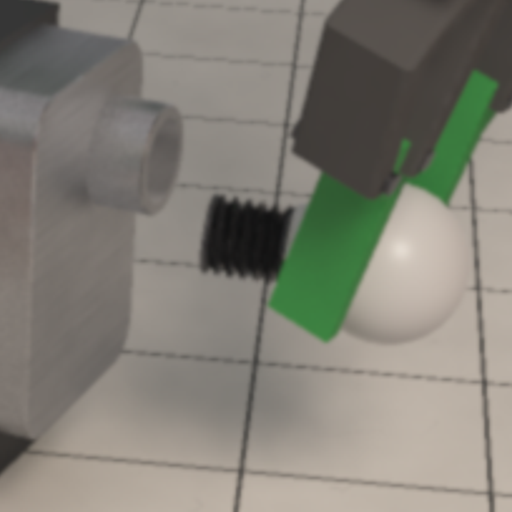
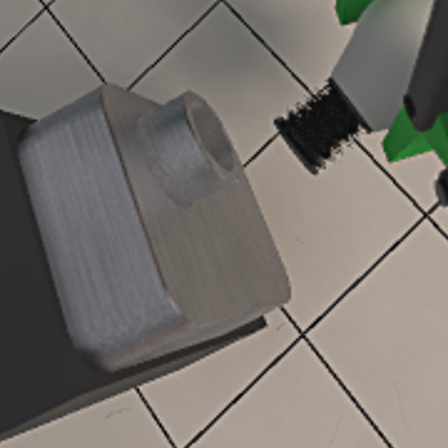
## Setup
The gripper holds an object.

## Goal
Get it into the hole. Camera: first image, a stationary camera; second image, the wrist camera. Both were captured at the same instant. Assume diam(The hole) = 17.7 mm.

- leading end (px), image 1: (207, 232)
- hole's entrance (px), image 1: (163, 160)
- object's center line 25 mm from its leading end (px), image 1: (329, 253)
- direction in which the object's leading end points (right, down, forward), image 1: [-0.97, -0.16, 0.17]
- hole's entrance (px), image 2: (213, 135)
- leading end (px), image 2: (294, 148)
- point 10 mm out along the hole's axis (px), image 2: (251, 115)
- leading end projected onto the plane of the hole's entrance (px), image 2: (243, 174)
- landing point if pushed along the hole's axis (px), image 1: (144, 220)

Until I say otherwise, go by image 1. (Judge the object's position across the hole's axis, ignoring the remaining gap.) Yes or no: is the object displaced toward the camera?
Yes

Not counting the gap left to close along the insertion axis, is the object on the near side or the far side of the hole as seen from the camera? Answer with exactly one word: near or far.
near

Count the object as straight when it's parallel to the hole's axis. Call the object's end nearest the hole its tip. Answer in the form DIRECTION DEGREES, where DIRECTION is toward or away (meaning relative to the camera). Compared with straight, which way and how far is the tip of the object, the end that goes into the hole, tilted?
toward 11

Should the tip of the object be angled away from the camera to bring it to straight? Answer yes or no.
yes

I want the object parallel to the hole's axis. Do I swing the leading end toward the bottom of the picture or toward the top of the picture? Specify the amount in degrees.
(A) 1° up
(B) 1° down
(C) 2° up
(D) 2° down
C

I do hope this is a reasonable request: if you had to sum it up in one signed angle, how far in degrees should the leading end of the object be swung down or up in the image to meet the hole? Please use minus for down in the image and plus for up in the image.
+2°

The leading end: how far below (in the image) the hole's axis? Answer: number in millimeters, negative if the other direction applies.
+12.6
